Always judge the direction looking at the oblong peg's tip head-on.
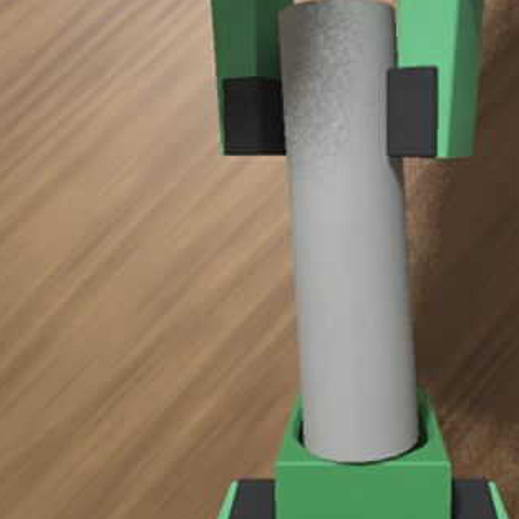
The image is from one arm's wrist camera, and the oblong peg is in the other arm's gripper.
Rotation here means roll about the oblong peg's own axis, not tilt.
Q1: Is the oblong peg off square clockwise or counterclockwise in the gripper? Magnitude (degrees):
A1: Clockwise, 26°
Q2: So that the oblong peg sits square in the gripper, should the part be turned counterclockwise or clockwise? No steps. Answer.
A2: Counterclockwise
